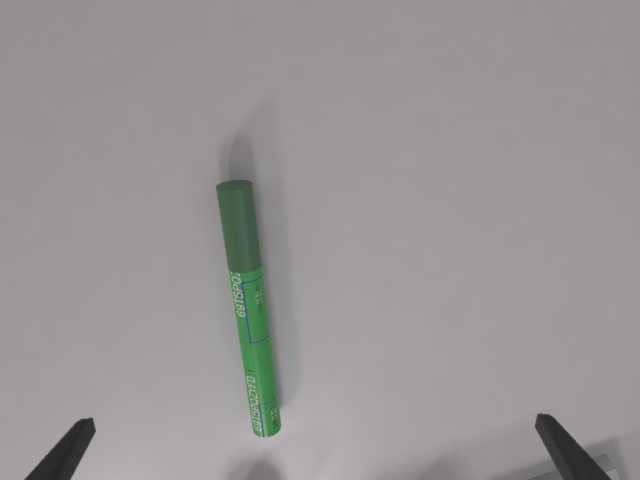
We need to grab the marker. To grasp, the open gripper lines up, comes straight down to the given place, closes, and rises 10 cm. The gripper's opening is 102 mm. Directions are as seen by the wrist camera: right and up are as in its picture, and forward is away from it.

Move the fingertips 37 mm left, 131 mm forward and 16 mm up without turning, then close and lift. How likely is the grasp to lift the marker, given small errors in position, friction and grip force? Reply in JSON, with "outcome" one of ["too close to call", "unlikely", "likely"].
{"outcome": "likely"}
